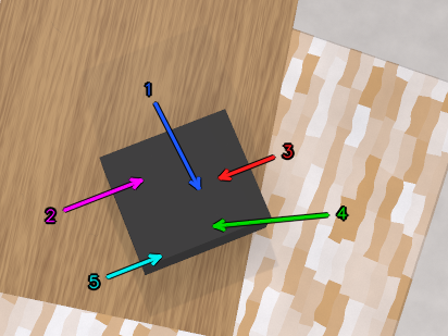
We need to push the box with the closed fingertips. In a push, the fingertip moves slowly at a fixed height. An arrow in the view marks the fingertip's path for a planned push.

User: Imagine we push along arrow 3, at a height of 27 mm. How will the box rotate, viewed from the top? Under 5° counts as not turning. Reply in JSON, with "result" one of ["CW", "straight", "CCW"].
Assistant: {"result": "straight"}
